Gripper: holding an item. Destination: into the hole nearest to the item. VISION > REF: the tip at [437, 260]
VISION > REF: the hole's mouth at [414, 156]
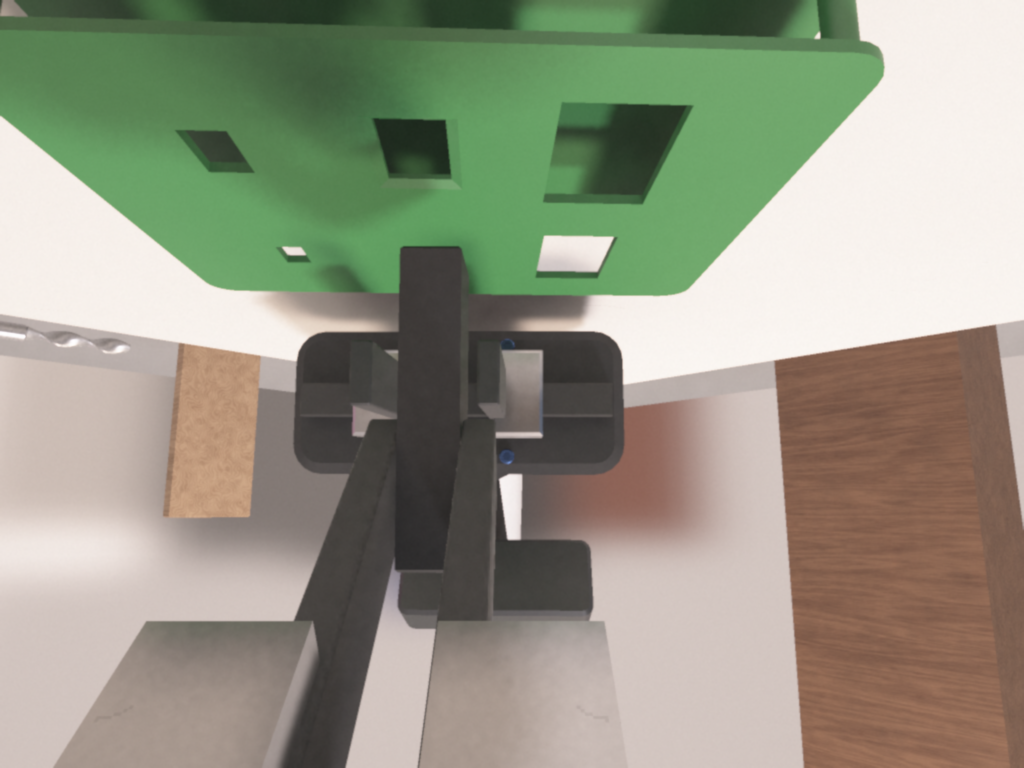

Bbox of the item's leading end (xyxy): [403, 246, 466, 272]
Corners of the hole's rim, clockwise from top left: [371, 123], [445, 125], [451, 184], [388, 183]
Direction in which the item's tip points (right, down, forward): [0.00, -1.00, 0.08]
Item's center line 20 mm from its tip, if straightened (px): [434, 379]
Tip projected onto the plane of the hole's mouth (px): [439, 156]

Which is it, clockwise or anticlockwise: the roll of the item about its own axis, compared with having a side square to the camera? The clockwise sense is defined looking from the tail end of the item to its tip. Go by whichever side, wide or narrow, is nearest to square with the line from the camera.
Anticlockwise

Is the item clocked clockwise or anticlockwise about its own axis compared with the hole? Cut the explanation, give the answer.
Anticlockwise

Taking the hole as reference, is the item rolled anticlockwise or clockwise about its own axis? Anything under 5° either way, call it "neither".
neither

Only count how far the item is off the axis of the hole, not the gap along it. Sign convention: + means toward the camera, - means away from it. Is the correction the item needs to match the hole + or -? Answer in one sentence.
The correction is -.

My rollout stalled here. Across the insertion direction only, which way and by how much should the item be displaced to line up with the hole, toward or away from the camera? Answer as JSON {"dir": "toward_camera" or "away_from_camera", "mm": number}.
{"dir": "away_from_camera", "mm": 1}

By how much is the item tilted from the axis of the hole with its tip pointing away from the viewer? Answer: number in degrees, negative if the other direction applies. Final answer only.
-6
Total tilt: 6°
